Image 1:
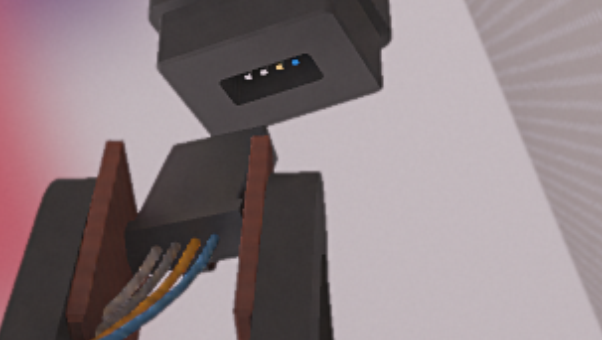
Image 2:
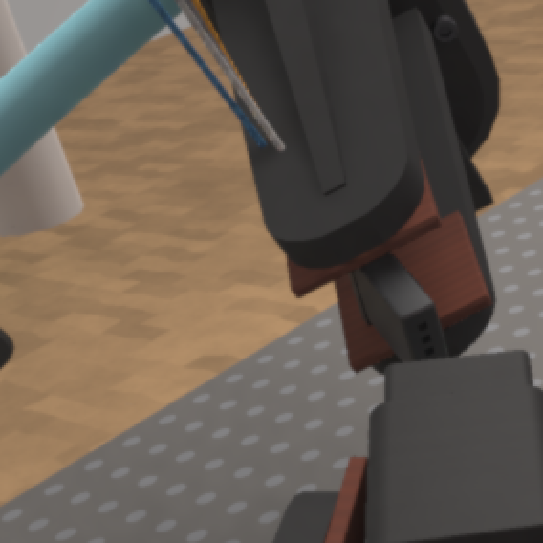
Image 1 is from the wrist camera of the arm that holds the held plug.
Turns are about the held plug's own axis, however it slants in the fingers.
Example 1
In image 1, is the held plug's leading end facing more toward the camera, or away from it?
Away
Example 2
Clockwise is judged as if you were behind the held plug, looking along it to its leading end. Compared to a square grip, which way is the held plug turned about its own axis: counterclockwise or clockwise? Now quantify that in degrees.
Counterclockwise, 14 degrees
